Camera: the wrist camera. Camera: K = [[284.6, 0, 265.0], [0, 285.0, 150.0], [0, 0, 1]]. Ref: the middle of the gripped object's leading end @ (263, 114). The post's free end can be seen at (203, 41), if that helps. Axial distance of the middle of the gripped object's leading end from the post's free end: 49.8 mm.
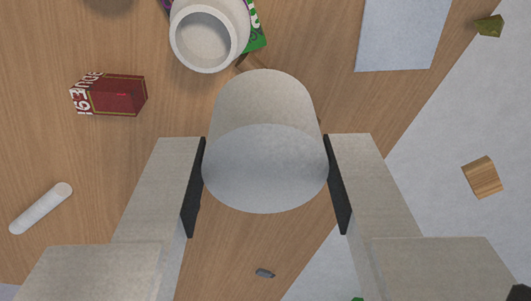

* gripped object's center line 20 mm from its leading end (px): (264, 150)
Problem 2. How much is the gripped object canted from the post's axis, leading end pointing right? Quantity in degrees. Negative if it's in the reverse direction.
-1.0
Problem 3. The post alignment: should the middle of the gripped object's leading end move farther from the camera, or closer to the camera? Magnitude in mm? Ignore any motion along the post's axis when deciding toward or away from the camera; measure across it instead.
3.0 mm closer
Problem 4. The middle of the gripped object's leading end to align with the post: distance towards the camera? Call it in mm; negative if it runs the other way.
3.0
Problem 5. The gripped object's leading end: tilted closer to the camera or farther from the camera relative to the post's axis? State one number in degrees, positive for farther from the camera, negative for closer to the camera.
-2.2
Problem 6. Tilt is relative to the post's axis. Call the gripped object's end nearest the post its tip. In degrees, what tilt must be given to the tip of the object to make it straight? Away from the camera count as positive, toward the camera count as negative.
+2.2°
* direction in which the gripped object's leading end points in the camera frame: [-0.02, -0.66, 0.75]
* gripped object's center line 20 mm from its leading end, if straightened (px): (264, 148)
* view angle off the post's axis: 20.7°
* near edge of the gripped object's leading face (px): (277, 70)
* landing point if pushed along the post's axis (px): (262, 63)
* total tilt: 2.4°
